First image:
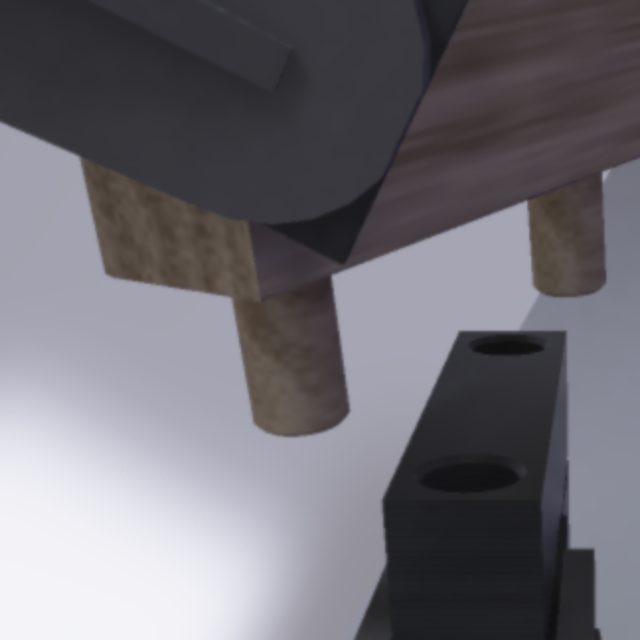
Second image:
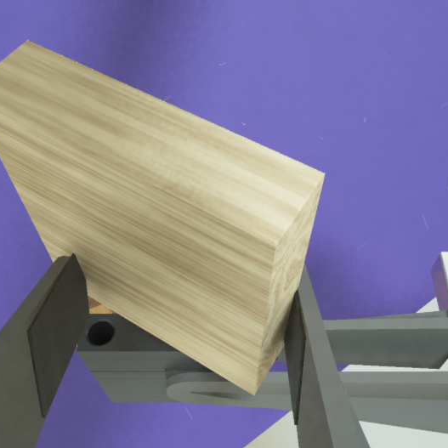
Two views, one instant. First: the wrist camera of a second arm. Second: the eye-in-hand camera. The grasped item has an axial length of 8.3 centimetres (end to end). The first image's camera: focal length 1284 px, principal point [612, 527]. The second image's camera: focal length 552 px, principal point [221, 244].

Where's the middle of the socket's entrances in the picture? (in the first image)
[492, 399]
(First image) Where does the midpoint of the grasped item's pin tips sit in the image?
[453, 346]
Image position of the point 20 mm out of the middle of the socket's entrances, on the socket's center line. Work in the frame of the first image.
[484, 194]
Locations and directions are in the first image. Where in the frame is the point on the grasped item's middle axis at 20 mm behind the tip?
[433, 131]
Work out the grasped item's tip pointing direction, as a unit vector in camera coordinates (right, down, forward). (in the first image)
[0.04, 0.89, 0.45]
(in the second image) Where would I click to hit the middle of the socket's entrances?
[167, 331]
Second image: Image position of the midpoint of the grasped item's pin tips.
[173, 332]
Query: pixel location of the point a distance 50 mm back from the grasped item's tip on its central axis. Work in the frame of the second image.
[155, 238]
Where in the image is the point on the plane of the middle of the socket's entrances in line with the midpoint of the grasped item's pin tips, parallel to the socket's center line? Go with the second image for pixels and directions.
[176, 341]
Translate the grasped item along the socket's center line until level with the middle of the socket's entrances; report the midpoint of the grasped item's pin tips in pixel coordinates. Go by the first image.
[456, 408]
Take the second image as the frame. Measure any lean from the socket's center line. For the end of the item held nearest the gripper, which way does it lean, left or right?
right
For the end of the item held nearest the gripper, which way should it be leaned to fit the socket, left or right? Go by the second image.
left
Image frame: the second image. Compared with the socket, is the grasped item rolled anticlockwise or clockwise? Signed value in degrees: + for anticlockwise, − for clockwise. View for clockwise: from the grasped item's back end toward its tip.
-30
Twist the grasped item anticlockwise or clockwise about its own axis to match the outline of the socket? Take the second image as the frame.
Anticlockwise
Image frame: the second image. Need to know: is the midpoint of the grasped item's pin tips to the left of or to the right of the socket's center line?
Right
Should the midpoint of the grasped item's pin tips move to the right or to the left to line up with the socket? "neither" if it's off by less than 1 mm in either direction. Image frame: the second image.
Left
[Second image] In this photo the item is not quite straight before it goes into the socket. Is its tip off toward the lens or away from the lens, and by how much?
Away from the lens, 3°
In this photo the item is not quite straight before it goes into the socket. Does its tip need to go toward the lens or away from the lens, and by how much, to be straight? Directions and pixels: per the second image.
Toward the lens, 3°
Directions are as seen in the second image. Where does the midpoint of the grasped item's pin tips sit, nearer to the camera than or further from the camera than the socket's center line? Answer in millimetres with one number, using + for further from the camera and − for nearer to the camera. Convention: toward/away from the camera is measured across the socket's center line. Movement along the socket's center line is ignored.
-4
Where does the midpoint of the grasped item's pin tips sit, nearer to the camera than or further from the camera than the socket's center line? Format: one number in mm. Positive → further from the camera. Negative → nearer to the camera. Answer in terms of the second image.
-4
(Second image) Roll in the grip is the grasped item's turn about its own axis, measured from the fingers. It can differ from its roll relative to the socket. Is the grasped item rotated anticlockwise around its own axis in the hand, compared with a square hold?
No
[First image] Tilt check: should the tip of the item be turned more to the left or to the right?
left
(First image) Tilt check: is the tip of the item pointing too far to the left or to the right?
right
